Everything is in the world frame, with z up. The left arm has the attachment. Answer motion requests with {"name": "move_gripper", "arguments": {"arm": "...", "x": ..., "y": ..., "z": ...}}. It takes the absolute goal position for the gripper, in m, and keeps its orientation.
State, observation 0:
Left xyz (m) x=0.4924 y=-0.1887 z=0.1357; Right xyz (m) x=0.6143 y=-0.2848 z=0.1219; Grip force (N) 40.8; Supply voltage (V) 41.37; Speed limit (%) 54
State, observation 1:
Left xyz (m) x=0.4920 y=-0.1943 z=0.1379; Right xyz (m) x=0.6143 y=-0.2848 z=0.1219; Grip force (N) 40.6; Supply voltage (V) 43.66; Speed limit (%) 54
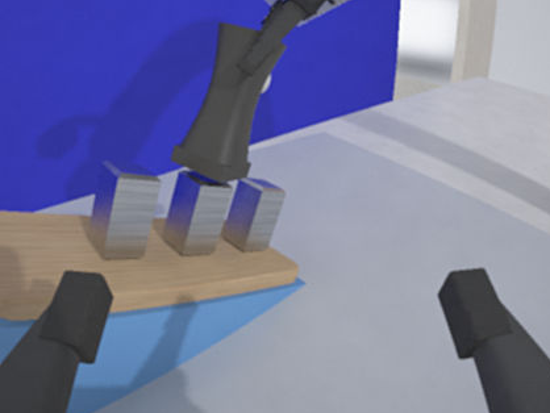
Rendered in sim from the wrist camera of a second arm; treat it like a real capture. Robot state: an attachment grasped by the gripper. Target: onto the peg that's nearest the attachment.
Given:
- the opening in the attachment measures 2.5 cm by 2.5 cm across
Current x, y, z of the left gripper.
x=0.4920 y=-0.1943 z=0.1379
